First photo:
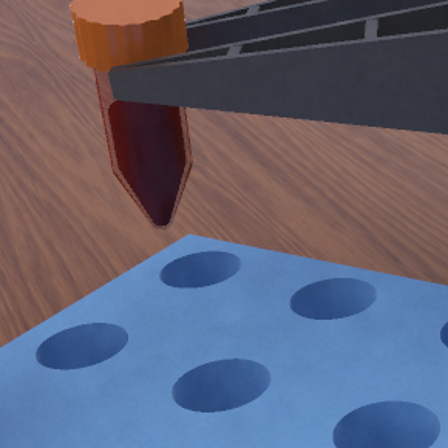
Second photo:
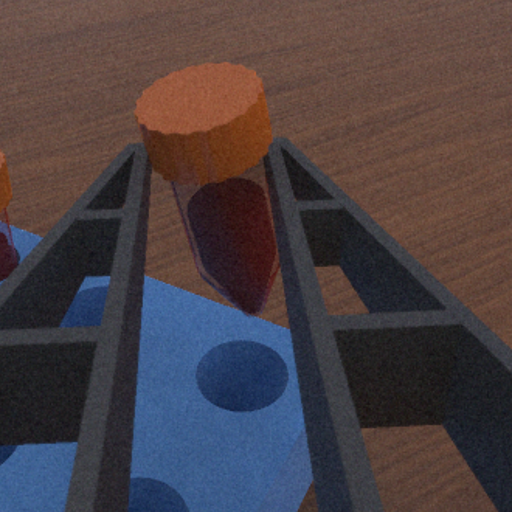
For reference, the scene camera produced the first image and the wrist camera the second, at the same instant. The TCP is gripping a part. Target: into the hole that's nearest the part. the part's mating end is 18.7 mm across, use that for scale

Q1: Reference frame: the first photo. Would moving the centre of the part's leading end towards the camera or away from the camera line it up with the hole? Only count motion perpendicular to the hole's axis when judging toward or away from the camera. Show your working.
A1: The first photo: lower end at (162, 224), hole at (200, 269)
The second photo: lower end at (253, 309), hole at (241, 374)
Let g be the gap along the axis, d the offset away from the first photo's camera, and s the offset to the right in the first photo
s ≈ -6.9 mm
In the first photo it looks 12.5 mm out along the axis: 0.91 g + 0.42 d + 0.01 s = 12.5
In the second photo it looks 2.8 mm across the axis (right is positive): 0.95 d + 0.3 s = 2.8
Solving: g = 11.4 mm, d = 5.1 mm
Answer: towards
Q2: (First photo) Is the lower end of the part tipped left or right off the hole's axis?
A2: left
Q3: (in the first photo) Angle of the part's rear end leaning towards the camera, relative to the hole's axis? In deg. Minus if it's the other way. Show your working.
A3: If it were straight, the part would be seen about 68° from end-on
It's seen about 56° from end-on
Its rear end leans 68 - 56 = 12° towards the camera, so its lower end points away from the camera
Answer: 12
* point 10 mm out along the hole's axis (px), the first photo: (193, 232)
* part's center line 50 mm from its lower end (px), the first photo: (131, 31)
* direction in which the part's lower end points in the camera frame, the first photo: [-0.02, 0.75, 0.67]
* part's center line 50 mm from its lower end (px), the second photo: (205, 126)
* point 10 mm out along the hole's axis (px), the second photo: (241, 340)
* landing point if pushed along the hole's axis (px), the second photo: (253, 346)
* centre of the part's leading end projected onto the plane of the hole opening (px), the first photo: (171, 266)
